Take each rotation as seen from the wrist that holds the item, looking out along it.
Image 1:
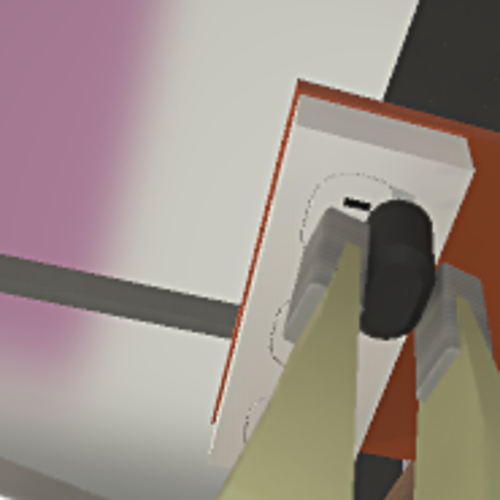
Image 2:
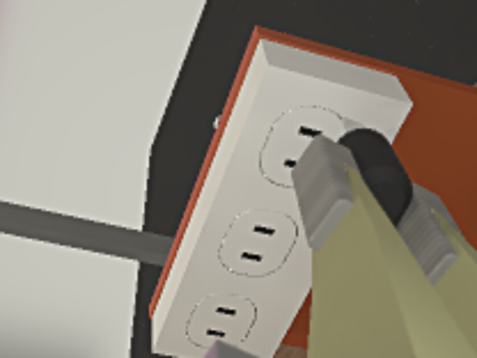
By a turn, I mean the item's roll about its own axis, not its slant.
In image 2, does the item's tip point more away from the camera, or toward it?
away
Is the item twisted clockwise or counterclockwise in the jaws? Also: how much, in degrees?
9° counterclockwise
